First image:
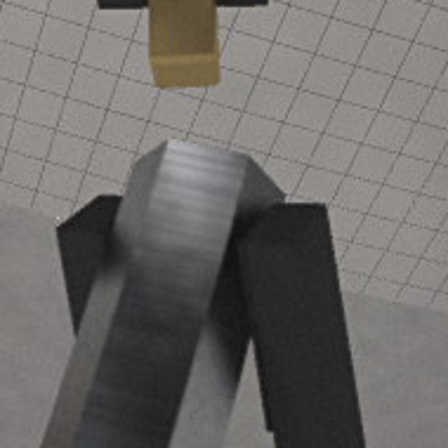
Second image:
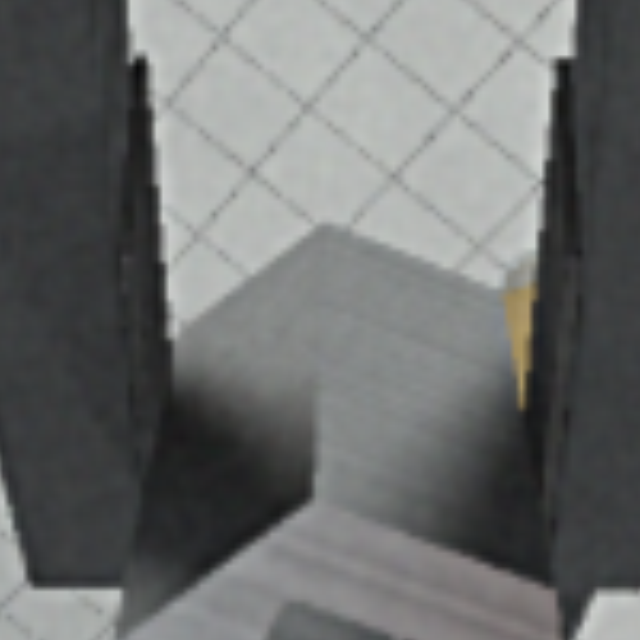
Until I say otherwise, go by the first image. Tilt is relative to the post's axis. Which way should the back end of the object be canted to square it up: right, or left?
It should be canted right.
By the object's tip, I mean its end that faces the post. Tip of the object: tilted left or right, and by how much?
Right by 16°
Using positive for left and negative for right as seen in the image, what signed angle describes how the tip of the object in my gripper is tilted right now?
-16°
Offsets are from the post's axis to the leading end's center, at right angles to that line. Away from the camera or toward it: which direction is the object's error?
Away from the camera.
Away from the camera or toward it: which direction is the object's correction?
Toward the camera.
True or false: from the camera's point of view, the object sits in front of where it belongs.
False
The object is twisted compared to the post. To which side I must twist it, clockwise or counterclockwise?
Counterclockwise
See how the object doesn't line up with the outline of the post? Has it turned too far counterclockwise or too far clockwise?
clockwise
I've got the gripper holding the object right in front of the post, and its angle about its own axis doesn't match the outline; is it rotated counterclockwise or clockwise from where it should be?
It's rotated 2° clockwise from where it should be.
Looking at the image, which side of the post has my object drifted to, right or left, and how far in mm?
Right, 3.0 mm
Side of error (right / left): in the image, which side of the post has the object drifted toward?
Right
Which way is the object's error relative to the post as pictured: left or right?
Right
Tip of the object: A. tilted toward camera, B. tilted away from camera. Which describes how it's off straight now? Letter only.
B
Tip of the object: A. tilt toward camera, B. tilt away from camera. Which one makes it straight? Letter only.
A
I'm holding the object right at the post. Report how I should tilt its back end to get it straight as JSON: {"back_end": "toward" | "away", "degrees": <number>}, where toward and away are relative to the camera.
{"back_end": "away", "degrees": 6}
